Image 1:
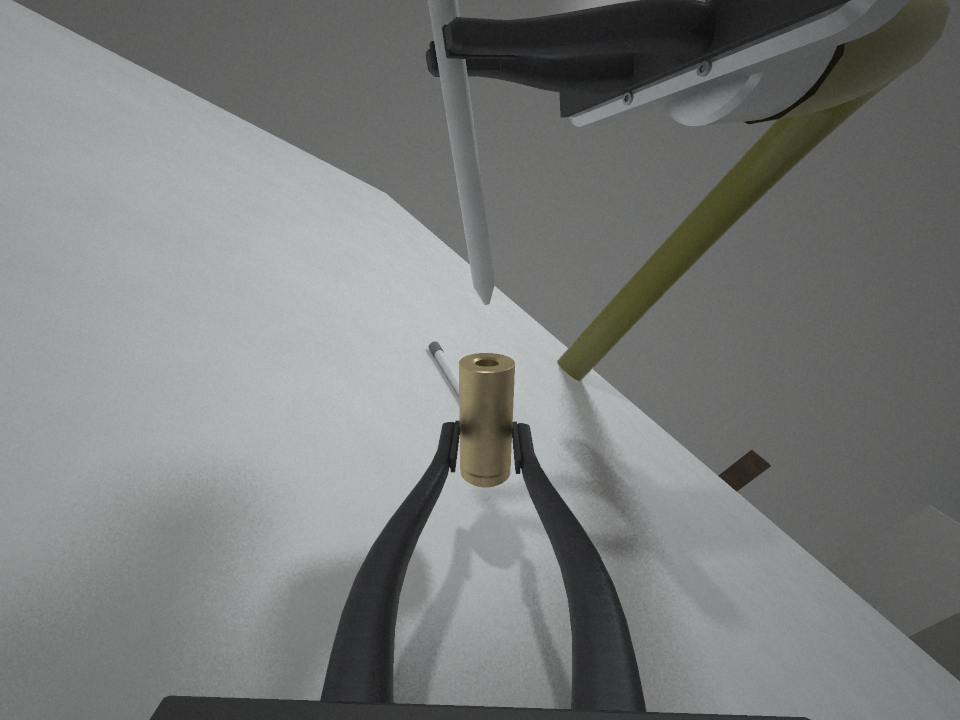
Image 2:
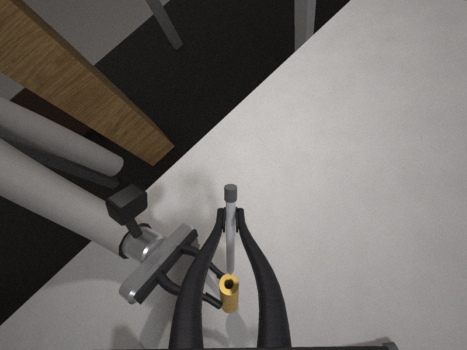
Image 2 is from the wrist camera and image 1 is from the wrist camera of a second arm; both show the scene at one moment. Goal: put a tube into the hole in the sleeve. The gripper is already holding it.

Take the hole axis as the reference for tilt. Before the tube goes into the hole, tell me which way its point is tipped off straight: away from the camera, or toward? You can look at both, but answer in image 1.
Away
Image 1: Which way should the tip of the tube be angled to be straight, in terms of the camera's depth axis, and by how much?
Toward the camera, 5°
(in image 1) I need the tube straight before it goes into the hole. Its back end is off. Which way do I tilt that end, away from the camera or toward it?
Away from the camera.
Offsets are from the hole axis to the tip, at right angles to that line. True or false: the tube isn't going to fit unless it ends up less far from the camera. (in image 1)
True
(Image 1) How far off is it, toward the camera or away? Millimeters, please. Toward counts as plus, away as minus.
-2 mm
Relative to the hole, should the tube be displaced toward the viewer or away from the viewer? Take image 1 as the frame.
Toward the viewer
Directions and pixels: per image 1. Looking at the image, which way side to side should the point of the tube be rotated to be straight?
Left
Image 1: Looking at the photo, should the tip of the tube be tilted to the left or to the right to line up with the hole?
To the left.
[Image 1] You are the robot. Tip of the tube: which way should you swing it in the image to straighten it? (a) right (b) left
b
